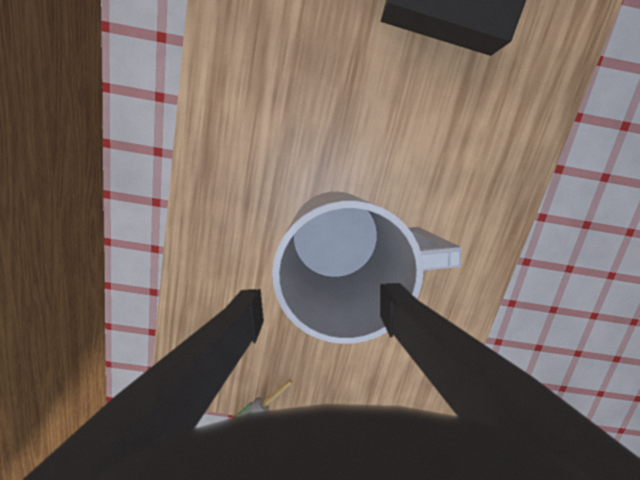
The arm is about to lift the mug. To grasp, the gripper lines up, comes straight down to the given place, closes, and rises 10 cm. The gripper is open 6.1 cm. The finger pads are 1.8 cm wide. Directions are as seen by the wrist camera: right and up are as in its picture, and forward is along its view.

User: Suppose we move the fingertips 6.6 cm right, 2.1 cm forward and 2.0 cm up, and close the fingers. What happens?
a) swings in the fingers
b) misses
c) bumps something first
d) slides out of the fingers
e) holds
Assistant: e

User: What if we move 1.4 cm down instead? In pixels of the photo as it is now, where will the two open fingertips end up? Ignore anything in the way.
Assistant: (262, 331) and (379, 326)

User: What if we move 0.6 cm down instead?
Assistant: (262, 316) and (379, 311)

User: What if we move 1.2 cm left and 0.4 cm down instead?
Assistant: (240, 313) and (357, 308)

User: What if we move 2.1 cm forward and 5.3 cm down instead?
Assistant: (270, 384) and (372, 380)
